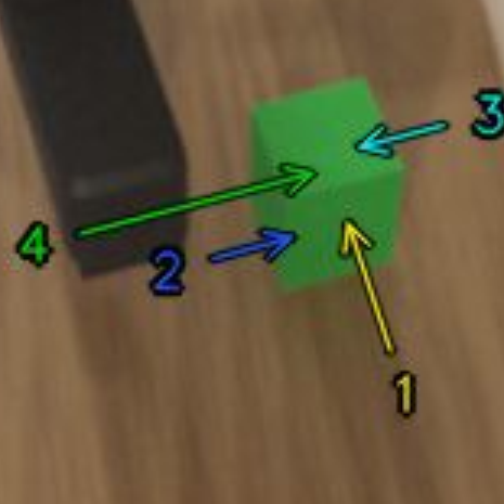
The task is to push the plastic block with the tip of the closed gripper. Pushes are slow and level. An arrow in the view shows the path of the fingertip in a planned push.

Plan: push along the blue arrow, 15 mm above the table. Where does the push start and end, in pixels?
From (212, 258) to (290, 238)

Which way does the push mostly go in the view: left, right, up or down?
right

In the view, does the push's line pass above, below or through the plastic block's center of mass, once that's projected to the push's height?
Below it

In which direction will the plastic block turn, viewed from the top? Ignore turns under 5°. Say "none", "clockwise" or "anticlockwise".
anticlockwise
